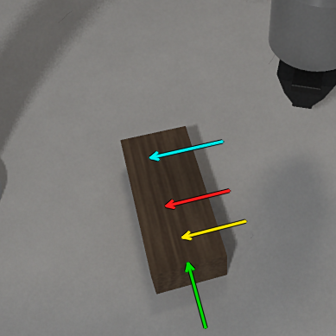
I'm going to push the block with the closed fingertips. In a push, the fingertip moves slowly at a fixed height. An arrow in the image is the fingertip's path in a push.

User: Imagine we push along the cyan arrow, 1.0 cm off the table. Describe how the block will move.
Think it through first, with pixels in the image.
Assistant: The push goes from (222, 141) to (150, 157).
In the image, it goes mostly left.
The center of mass is at (171, 205). Projected to the push's height, it's at (172, 209).
The push's line passes above the center of mass.
Pushing left, above the center of mass, turns it counterclockwise.
Answer: It slides, and turns counterclockwise by about 35° (seen from above).
